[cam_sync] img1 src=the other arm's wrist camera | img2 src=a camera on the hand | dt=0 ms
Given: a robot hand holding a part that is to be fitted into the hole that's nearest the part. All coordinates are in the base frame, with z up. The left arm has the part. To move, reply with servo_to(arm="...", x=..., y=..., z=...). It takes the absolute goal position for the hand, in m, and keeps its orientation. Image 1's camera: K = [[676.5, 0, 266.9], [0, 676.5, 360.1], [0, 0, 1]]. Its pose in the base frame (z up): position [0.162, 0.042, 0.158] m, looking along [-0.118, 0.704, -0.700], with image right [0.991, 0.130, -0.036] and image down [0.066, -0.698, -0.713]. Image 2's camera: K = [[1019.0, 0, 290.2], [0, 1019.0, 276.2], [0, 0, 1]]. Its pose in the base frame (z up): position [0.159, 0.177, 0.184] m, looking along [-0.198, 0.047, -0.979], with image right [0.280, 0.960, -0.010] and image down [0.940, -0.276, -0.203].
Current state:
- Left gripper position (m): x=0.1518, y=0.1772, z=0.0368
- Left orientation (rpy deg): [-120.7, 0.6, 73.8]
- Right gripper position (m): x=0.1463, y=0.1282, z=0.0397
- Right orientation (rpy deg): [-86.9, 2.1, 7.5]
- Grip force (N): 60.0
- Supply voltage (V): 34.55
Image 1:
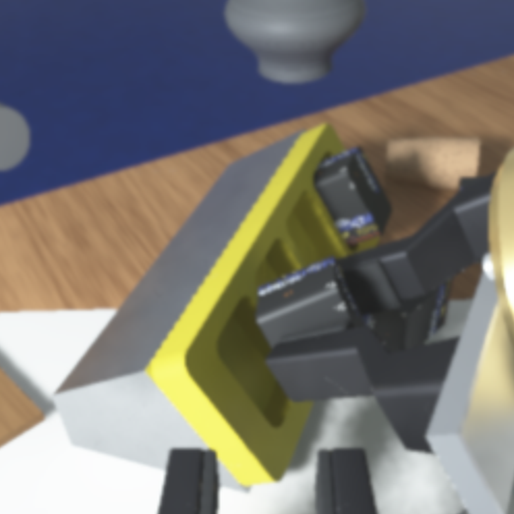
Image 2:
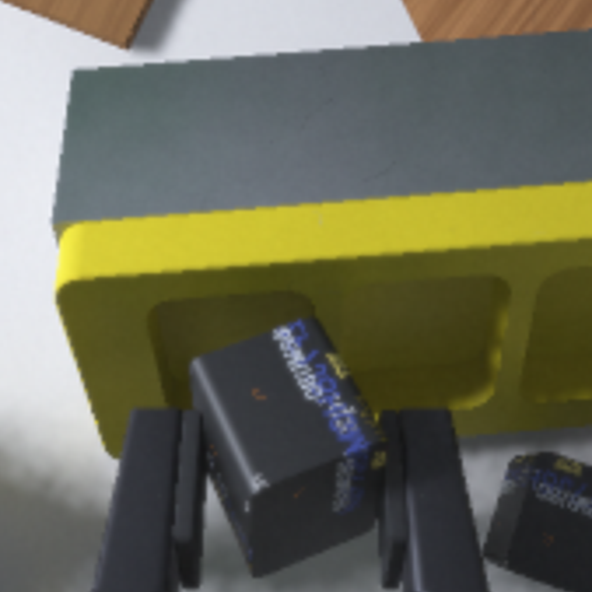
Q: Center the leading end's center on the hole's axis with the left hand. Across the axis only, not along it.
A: servo_to(arm="left", x=0.1527, y=0.1741, z=0.0342)
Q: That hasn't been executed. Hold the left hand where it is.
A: servo_to(arm="left", x=0.1518, y=0.1772, z=0.0368)
